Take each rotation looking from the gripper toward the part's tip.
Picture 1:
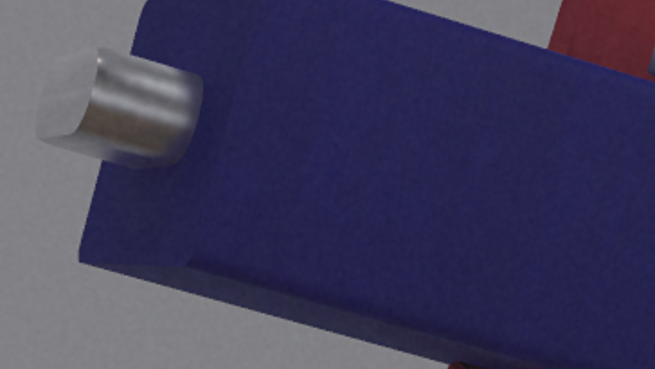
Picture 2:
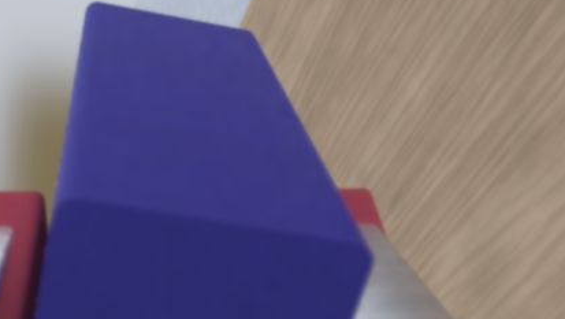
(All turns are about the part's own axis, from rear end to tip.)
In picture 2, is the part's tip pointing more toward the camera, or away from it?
away

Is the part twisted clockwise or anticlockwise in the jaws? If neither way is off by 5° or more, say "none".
clockwise
